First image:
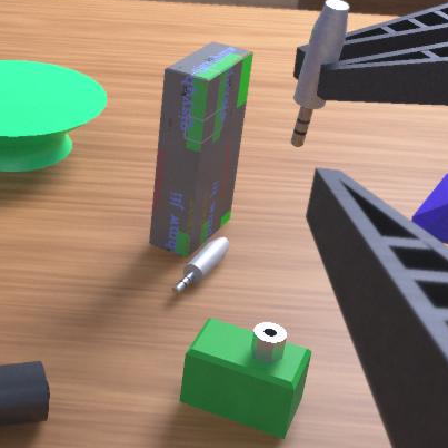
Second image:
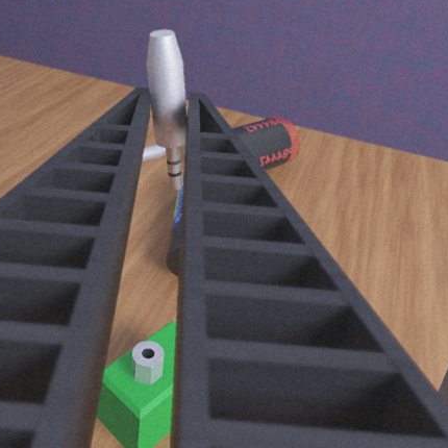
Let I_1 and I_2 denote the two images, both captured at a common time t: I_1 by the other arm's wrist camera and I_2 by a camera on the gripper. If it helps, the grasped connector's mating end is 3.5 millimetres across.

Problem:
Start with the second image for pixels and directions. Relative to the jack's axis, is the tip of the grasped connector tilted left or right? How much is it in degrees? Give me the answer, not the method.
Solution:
9° right
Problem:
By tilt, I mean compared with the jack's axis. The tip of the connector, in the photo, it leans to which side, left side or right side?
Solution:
right
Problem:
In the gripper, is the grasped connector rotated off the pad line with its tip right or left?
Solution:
Right
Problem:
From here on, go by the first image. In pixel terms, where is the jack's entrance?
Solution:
(270, 332)
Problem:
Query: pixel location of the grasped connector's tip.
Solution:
(296, 144)
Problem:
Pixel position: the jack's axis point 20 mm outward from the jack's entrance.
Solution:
(280, 277)
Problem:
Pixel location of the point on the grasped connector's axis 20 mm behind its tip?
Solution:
(315, 80)
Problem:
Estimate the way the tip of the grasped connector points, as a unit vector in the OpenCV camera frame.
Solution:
[-0.10, 0.78, 0.62]
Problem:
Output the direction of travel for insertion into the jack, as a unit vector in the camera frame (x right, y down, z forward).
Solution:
[-0.04, 0.86, 0.50]
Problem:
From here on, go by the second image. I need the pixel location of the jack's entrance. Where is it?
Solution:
(148, 353)
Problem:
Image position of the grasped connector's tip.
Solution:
(175, 187)
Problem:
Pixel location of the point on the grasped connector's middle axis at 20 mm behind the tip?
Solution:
(169, 118)
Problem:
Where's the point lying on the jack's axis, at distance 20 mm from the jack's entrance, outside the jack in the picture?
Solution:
(152, 305)
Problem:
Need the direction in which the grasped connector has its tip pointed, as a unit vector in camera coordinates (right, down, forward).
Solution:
[0.07, 0.89, 0.46]
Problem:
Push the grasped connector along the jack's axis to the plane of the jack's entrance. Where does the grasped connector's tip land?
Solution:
(160, 354)
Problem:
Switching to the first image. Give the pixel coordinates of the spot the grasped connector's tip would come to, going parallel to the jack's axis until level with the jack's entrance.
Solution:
(264, 325)
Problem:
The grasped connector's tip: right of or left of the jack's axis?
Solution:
Left
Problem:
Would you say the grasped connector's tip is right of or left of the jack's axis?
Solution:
Left
